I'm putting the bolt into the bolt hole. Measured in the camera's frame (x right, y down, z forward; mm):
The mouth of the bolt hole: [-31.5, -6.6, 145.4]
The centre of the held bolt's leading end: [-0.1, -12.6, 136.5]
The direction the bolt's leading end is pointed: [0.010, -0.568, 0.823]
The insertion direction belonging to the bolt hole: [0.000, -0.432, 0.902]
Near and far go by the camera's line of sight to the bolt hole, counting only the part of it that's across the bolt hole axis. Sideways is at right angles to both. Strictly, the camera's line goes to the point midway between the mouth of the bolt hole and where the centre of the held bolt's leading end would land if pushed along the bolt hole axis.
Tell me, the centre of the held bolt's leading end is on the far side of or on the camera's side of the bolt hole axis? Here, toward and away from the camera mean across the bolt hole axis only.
camera's side
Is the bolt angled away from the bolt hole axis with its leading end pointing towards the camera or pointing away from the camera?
towards
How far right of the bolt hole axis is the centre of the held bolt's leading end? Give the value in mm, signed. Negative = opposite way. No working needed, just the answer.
27.5
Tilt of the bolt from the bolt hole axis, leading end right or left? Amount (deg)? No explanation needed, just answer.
left, 2°
